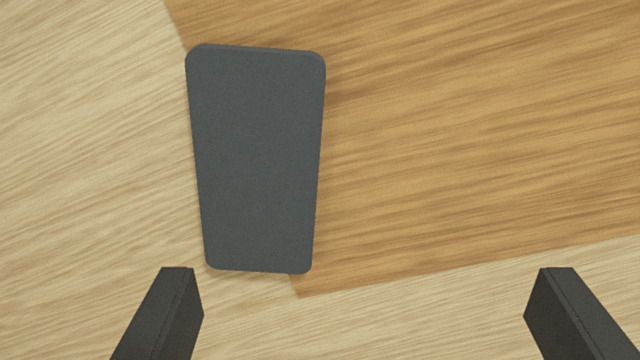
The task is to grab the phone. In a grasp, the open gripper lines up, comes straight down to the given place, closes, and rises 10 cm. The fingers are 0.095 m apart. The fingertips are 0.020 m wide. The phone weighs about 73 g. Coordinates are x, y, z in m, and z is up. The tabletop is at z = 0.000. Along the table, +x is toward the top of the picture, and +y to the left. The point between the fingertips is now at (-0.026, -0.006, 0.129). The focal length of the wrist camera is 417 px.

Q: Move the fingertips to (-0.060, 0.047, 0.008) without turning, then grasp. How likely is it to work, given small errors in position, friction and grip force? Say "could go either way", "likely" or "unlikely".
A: could go either way
